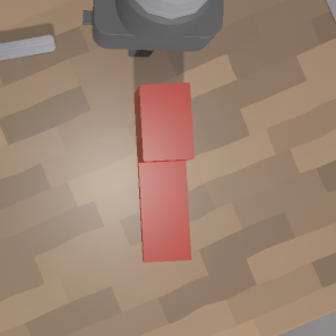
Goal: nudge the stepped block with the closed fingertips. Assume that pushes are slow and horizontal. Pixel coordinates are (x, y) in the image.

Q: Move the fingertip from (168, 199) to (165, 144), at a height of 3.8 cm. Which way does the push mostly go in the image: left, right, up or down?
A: up

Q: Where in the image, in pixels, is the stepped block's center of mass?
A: (162, 145)

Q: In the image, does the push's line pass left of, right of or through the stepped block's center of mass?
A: Through it

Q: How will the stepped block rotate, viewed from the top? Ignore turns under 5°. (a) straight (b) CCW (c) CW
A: a
